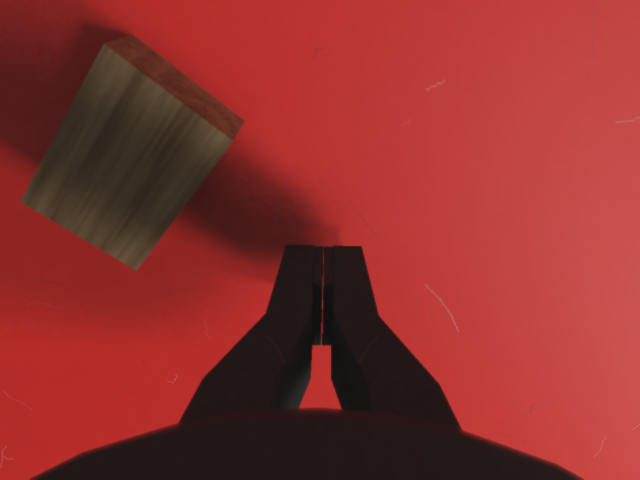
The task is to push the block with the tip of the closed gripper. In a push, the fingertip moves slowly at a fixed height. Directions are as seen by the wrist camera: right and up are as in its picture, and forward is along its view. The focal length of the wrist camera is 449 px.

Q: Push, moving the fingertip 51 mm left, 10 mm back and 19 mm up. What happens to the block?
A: It slides, and turns clockwise by about 45° (seen from above).

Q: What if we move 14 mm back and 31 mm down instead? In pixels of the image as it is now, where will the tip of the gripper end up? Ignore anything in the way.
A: [323, 406]
